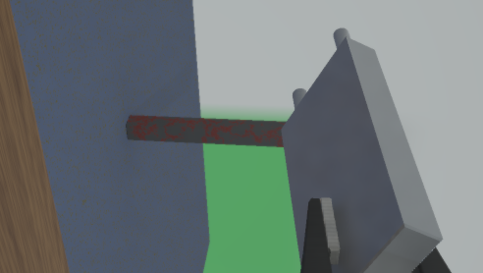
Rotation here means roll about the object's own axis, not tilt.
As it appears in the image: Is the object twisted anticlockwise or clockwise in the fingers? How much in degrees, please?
Clockwise, 27 degrees
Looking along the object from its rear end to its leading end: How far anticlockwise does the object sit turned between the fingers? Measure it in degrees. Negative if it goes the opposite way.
-27
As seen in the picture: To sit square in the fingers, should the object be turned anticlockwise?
Yes
